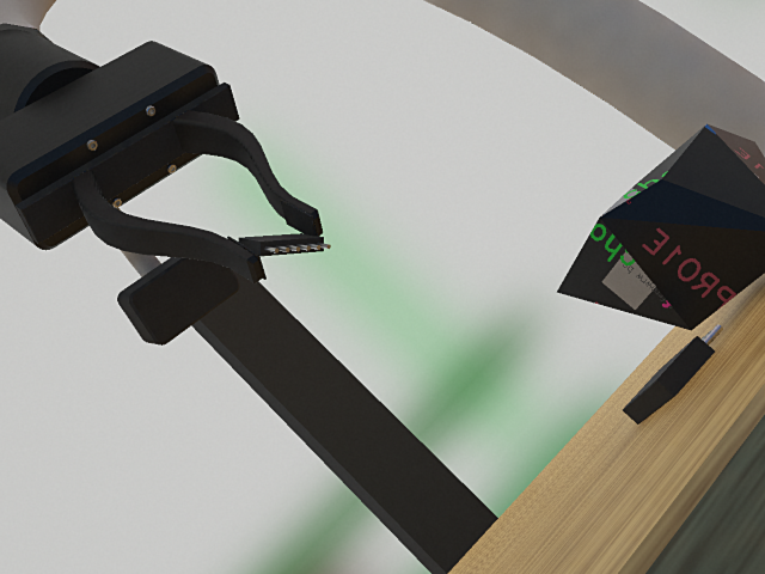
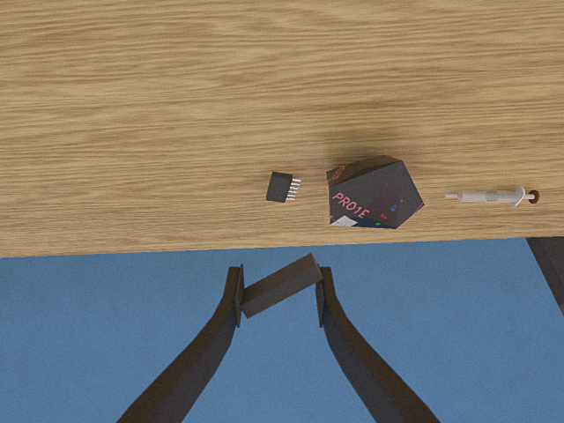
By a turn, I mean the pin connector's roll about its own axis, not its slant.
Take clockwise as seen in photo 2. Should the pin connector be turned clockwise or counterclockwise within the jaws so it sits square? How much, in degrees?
clockwise, 29.2°

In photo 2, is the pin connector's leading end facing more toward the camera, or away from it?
away

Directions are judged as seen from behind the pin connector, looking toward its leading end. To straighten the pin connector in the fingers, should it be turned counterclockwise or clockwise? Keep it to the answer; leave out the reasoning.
clockwise

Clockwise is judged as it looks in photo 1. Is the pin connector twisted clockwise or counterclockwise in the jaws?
clockwise

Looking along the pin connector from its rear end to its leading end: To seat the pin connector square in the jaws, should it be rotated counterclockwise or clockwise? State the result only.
clockwise

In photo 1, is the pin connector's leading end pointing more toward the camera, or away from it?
toward
